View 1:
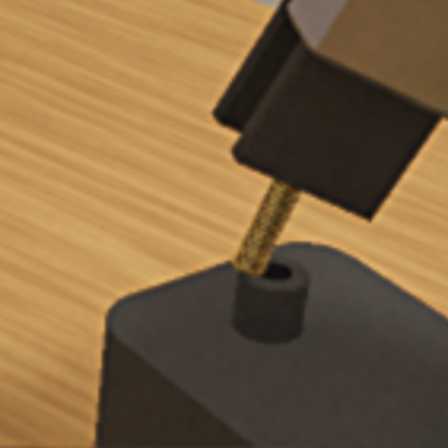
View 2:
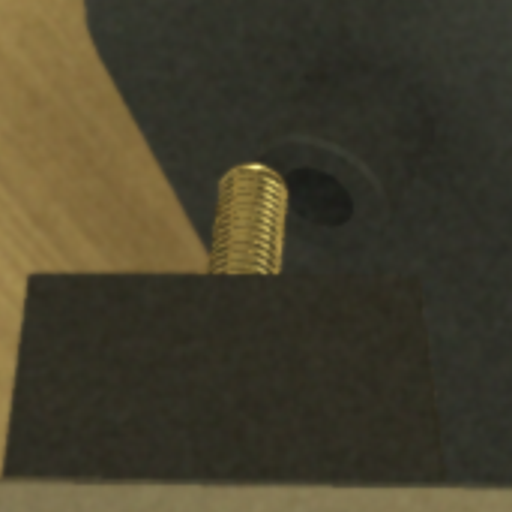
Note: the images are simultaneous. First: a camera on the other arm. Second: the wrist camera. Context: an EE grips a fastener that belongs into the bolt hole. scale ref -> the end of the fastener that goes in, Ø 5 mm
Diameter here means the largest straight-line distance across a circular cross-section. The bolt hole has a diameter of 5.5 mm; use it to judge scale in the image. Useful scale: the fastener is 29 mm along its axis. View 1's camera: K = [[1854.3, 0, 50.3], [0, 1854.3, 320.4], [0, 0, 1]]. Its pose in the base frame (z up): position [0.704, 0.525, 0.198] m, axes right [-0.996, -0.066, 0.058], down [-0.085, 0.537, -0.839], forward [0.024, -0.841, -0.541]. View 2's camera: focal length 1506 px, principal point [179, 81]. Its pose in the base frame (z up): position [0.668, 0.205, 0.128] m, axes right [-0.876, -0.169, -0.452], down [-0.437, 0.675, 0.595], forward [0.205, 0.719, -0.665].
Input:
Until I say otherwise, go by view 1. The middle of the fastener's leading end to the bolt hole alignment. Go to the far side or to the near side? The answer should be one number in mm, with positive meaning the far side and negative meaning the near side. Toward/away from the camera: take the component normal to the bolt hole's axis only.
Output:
+1.6
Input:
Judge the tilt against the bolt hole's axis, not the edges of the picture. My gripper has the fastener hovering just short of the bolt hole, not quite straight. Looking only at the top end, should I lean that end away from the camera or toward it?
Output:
Toward the camera.
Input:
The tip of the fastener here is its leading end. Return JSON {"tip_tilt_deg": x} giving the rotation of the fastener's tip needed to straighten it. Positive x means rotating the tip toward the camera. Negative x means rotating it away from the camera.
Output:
{"tip_tilt_deg": -9}
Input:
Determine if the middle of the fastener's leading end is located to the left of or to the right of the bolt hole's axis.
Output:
Left
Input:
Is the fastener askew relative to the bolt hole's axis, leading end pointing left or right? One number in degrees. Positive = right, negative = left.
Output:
-18
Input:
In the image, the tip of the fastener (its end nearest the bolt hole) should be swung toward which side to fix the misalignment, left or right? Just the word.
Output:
right
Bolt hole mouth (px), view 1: [274, 271]
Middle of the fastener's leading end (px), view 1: [245, 267]
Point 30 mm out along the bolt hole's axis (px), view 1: [301, 88]
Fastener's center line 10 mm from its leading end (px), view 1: [274, 210]
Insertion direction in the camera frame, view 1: [-0.06, 0.84, 0.54]
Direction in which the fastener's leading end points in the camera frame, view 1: [-0.38, 0.83, 0.41]
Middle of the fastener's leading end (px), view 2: [254, 188]
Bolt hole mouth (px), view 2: [317, 197]
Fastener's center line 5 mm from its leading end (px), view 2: [247, 236]
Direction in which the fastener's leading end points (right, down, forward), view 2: [0.12, -0.61, 0.78]
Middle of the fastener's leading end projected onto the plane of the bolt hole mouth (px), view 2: [259, 179]
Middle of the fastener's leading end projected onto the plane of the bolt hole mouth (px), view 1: [245, 273]
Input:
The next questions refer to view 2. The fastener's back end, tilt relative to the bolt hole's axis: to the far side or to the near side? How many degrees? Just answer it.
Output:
Near side, 10°
